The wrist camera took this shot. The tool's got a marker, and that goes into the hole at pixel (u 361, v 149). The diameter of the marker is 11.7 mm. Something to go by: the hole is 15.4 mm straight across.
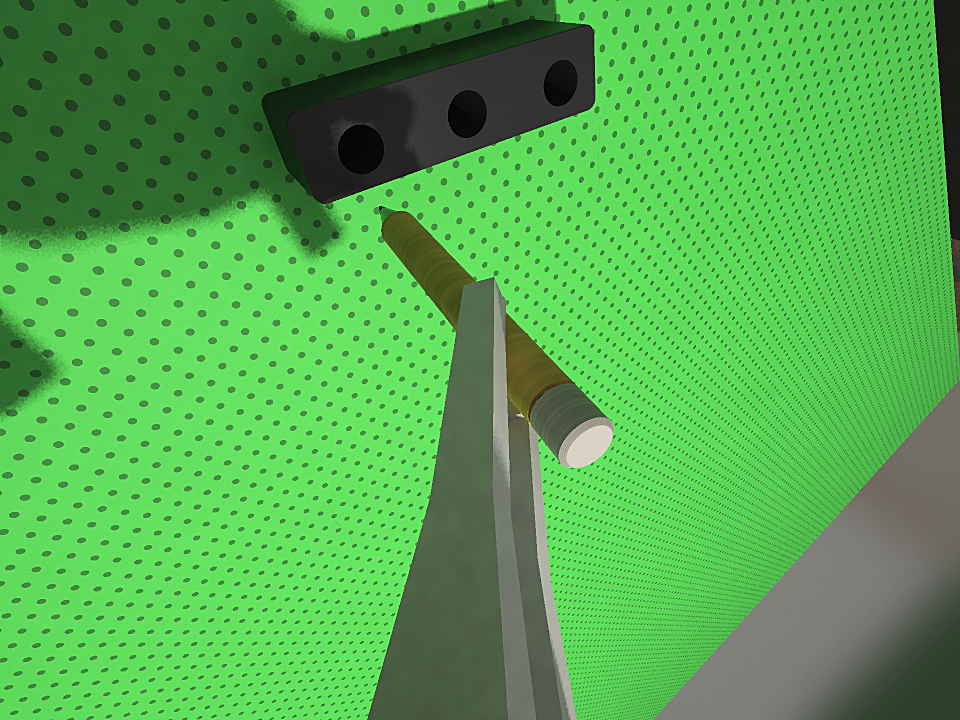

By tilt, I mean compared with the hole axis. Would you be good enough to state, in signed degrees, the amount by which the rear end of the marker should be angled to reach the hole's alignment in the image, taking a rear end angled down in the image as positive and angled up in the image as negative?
-2.4°
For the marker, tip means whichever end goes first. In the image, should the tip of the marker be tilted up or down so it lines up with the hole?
down
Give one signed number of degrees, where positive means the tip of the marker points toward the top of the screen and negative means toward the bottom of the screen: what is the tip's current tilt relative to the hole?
2.4
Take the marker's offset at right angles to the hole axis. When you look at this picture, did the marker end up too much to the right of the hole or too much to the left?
right
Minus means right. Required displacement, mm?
1.6 mm
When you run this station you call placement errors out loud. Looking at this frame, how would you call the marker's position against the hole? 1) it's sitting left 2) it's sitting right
2
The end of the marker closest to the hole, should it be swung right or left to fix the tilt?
It should be swung left.
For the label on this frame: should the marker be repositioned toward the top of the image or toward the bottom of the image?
Top
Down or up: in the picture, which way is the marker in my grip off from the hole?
down
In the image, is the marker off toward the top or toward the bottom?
Bottom
